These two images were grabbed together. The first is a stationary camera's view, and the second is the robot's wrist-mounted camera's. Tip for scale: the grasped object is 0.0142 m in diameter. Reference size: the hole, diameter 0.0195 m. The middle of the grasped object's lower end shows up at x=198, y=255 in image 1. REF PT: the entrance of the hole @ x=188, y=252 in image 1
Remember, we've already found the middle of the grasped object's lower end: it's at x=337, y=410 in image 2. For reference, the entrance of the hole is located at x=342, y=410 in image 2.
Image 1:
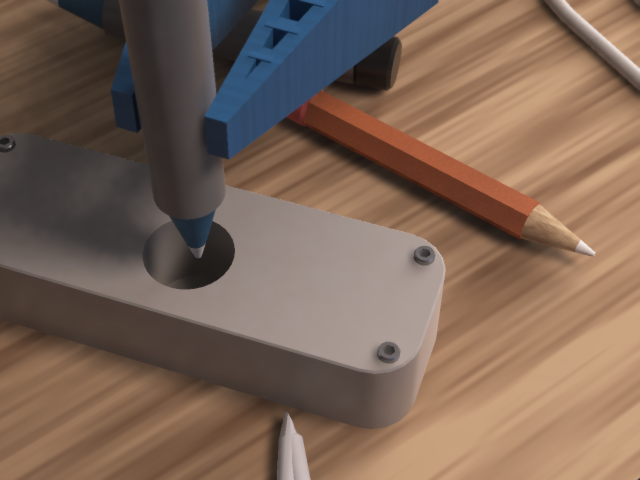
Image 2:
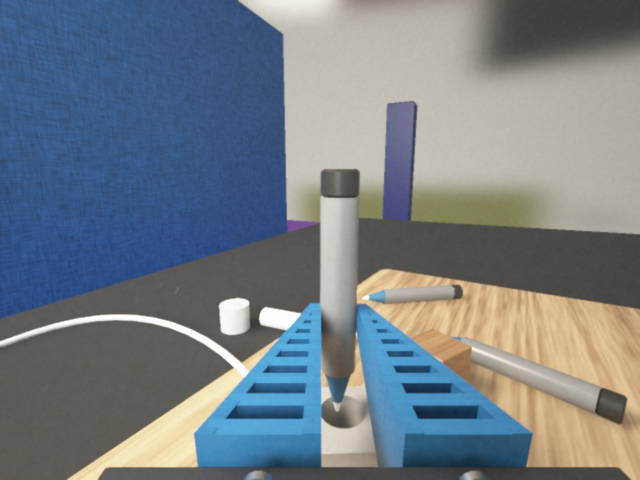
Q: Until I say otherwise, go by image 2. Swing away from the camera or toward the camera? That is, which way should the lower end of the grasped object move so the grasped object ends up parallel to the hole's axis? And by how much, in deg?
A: 0°
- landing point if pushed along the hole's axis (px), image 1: x=198, y=256
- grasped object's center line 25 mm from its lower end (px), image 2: x=338, y=356
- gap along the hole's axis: 0 mm
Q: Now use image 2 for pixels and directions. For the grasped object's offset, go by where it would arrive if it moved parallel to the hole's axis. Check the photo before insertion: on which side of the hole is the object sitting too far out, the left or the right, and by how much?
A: The left, 2 mm
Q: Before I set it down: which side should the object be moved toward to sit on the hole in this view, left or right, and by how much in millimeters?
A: Right, 2 millimeters
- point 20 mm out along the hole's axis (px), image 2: x=343, y=368
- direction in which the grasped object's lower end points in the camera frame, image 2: [0.00, 0.98, 0.20]
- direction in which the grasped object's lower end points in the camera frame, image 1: [0.00, 0.63, 0.78]
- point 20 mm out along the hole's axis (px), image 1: x=179, y=189
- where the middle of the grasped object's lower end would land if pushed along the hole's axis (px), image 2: x=337, y=410
